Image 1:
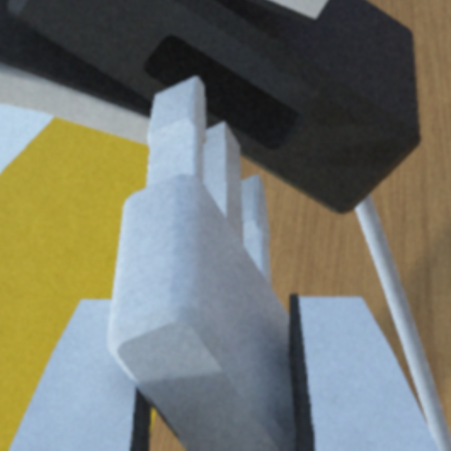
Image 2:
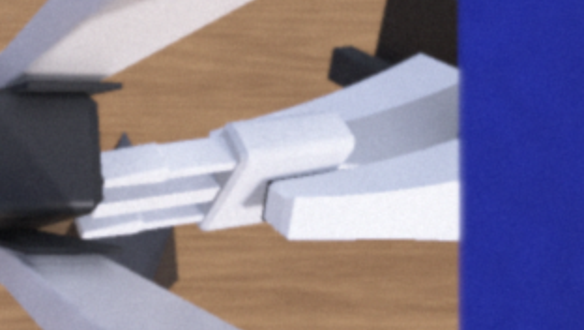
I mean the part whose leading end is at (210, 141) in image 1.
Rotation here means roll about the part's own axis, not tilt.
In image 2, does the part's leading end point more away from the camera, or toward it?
toward
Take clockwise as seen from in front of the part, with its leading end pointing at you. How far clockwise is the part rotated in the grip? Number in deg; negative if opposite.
27
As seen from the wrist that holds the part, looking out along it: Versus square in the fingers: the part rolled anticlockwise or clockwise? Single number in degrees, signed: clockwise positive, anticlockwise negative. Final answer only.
-27
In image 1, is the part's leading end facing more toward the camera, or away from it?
away
